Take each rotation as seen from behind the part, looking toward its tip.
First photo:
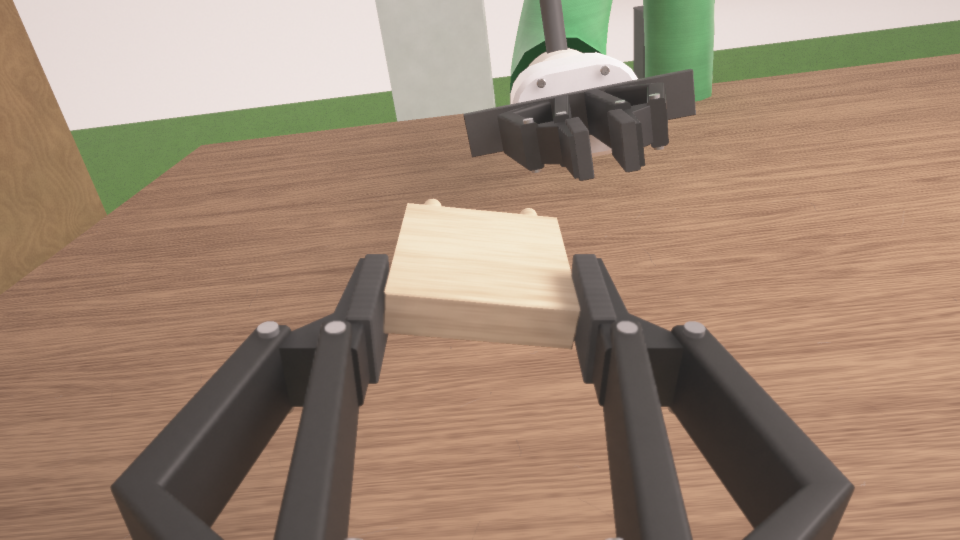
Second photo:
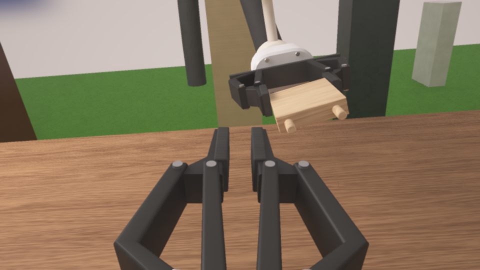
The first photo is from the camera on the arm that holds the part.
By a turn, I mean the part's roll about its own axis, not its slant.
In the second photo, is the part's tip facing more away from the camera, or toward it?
Toward
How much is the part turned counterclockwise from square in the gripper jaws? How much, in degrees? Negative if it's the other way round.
-6
